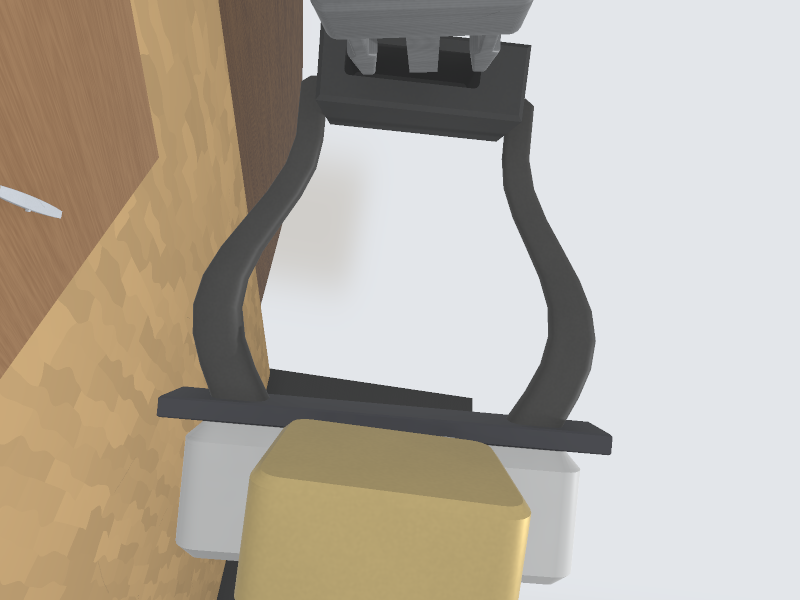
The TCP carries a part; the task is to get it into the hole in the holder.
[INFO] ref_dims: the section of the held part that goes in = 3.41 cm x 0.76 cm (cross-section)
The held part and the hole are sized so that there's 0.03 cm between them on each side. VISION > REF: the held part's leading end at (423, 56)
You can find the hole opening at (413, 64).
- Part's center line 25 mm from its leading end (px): (422, 12)
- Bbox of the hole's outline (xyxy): [343, 39, 483, 89]
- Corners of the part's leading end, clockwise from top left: (360, 41), (486, 38), (486, 71), (361, 74)
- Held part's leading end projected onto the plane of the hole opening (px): (422, 62)
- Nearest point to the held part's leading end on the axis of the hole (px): (414, 58)
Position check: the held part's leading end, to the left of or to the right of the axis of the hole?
Right
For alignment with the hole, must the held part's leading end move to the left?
Yes
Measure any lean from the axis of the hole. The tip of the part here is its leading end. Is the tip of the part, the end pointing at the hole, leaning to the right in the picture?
Yes
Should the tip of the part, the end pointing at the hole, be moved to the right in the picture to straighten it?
No
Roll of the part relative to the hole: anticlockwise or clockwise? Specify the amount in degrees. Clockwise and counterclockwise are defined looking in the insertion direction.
Anticlockwise, 6°
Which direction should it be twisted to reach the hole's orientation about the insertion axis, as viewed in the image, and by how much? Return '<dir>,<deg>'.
clockwise,6
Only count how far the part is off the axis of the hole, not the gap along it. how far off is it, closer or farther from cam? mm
farther, 0.9 mm
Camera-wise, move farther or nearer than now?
Nearer
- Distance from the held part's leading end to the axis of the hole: 2.3 mm
